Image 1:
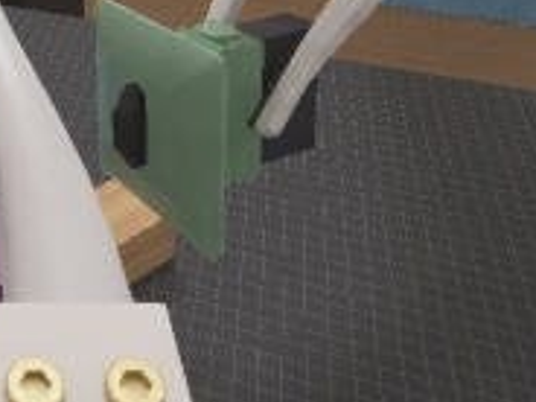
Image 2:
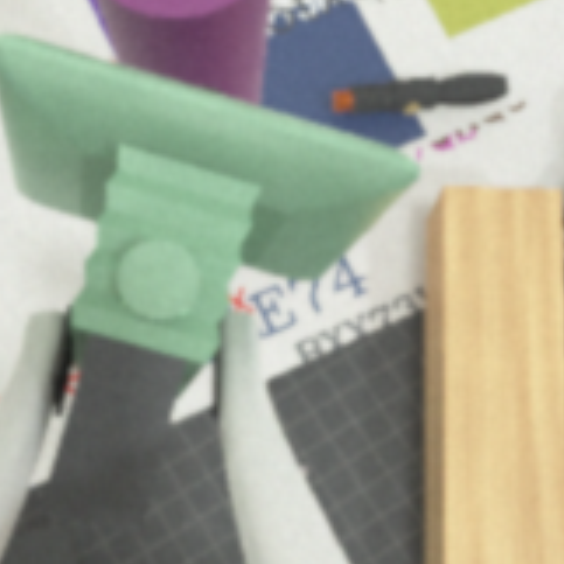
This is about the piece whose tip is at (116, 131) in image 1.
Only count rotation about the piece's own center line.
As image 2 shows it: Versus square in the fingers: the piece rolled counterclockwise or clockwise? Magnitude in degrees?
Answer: Clockwise, 7 deg
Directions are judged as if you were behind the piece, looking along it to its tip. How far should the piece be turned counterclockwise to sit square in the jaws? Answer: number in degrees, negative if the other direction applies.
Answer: 7
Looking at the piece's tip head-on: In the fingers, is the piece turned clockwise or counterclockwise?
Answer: Counterclockwise
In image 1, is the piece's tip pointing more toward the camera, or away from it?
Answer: Toward
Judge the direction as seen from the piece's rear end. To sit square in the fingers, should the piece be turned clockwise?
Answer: No
